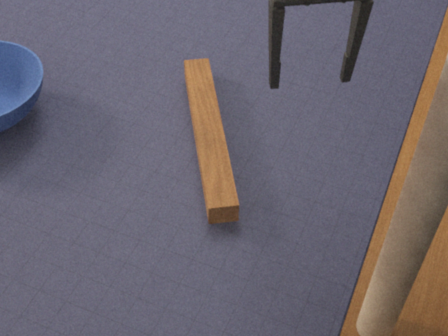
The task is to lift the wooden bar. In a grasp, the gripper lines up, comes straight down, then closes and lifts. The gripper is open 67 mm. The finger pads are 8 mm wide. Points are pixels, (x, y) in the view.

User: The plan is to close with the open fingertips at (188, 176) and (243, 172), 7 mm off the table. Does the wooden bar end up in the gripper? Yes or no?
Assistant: Yes
